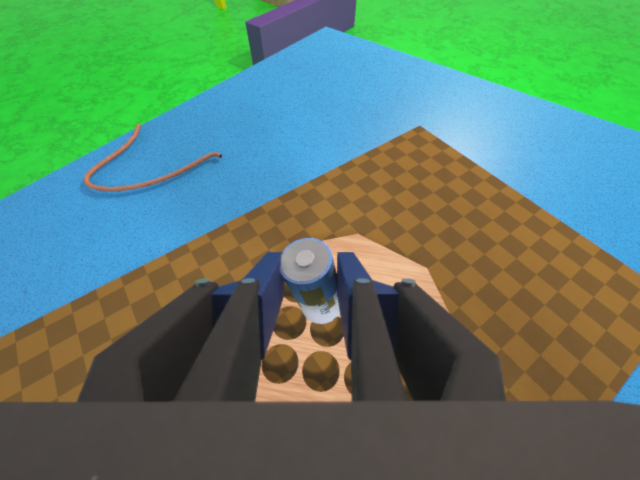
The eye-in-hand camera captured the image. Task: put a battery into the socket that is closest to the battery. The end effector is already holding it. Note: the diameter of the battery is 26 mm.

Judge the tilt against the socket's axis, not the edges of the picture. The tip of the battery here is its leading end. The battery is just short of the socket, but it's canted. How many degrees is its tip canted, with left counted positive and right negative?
-10°
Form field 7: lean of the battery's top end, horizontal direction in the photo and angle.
Left, 10°
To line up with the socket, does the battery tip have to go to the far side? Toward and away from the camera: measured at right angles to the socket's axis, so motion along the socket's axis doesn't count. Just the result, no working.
Yes
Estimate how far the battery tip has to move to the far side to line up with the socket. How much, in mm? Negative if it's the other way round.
3.8
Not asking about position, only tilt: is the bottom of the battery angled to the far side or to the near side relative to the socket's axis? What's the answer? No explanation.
Near side
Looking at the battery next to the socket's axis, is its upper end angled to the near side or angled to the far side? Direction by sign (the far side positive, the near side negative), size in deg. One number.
3
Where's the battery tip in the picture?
(322, 303)
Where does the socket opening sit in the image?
(327, 328)
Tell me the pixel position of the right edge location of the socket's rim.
(344, 330)
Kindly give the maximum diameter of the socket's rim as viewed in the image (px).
35 px
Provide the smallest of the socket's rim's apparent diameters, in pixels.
34 px
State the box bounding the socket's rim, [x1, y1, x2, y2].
[309, 311, 344, 346]
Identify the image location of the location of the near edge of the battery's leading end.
(320, 324)
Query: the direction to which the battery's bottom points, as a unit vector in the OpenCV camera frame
[0.17, 0.59, 0.79]
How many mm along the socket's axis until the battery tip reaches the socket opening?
Can't tell exactly from this far: roughly 48 to 73 mm. A closer look would help.
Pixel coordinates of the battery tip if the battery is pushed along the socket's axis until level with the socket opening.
(321, 333)
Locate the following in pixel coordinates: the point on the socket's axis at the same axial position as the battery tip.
(330, 297)
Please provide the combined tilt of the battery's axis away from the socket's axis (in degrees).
11 degrees
